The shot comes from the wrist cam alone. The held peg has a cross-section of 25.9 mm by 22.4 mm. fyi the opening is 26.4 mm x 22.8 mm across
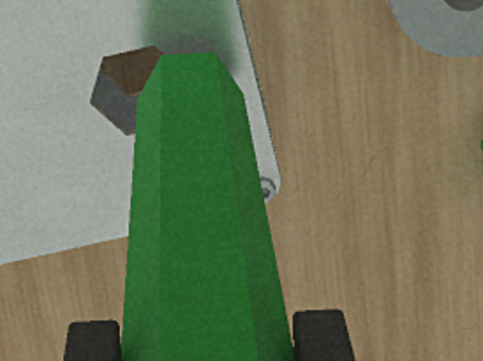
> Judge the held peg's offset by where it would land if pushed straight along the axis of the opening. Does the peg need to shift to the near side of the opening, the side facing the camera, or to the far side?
far
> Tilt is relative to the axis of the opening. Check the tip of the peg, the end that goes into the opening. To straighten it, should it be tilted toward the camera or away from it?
Toward the camera
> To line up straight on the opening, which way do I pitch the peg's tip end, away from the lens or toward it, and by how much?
Toward the lens, 3.7°
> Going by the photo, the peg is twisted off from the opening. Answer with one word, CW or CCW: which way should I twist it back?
CCW
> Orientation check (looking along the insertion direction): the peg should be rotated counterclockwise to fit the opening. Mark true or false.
True
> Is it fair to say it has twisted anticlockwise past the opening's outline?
No
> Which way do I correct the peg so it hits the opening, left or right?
left
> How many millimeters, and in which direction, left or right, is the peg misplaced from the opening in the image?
12.4 mm, right
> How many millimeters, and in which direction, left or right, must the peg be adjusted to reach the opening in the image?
12.4 mm, left
